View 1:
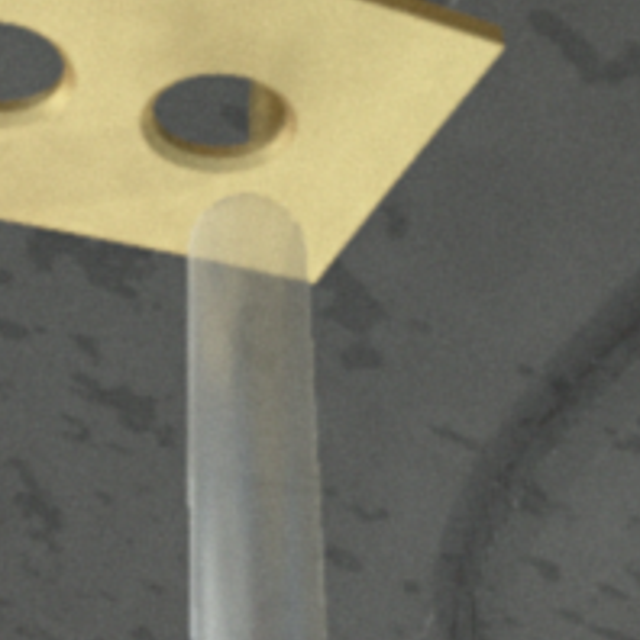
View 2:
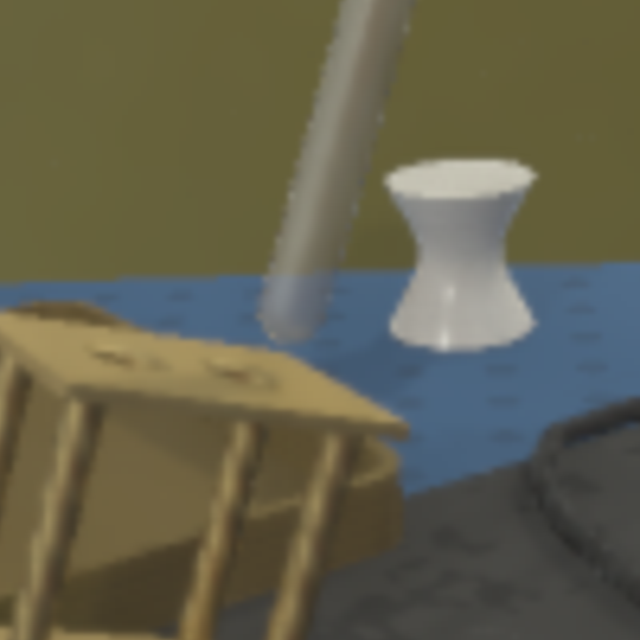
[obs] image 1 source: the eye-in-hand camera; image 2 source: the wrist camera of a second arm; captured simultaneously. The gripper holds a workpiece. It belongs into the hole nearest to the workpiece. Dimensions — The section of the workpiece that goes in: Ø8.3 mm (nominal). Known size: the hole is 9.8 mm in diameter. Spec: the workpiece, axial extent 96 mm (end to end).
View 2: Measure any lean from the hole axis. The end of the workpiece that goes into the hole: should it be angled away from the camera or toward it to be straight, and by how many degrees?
Away from the camera, 1.7°

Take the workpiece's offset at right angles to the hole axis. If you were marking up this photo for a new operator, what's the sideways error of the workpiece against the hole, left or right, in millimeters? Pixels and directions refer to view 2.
Right, 3.8 mm

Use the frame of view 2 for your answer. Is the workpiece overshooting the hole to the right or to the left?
right

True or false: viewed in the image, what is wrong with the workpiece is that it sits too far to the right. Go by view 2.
True
